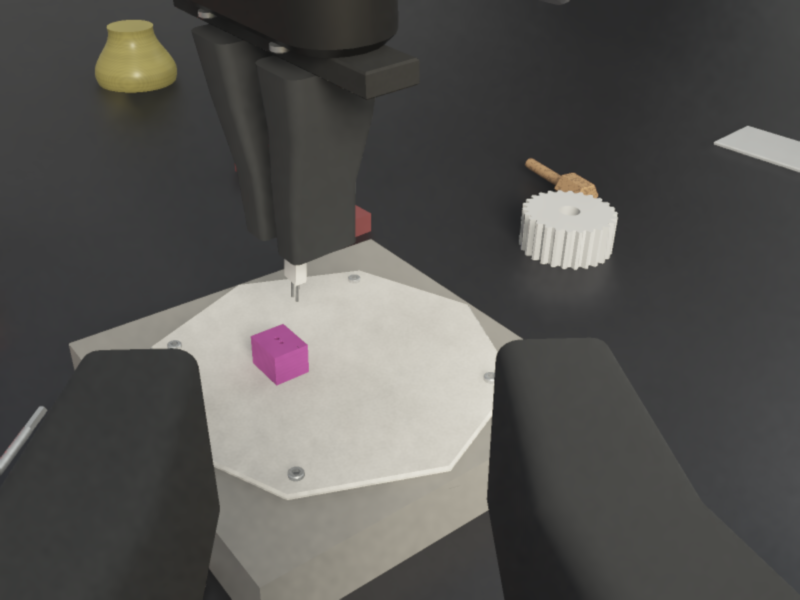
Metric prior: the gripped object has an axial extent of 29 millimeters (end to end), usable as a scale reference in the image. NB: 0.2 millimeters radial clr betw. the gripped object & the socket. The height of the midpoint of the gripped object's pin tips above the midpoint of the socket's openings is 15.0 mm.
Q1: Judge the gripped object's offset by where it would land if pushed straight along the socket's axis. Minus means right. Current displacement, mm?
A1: -5.3 mm

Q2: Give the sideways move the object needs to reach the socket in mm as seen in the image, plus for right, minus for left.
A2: -5.3 mm

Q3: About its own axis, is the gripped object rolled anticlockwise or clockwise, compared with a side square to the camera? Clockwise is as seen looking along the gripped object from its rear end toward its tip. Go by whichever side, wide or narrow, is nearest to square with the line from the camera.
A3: anticlockwise

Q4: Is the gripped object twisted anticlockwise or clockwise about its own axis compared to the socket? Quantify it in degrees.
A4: Hard to tell from this view: probably between 26° clockwise and 9° anticlockwise. I'd look again from closer, or from another side.

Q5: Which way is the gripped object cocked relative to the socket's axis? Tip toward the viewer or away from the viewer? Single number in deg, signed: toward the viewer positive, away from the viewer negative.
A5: -5

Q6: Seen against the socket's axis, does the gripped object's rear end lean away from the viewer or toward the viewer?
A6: toward

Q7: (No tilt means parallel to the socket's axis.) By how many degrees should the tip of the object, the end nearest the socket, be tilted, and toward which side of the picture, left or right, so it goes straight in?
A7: 3° to the right

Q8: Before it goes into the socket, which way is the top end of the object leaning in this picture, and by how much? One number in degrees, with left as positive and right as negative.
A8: -3°
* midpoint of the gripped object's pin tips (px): (294, 298)
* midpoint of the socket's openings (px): (279, 340)
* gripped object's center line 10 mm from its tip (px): (295, 270)
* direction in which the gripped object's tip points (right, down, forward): [-0.08, 0.79, 0.60]
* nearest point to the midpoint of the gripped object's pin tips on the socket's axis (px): (276, 298)
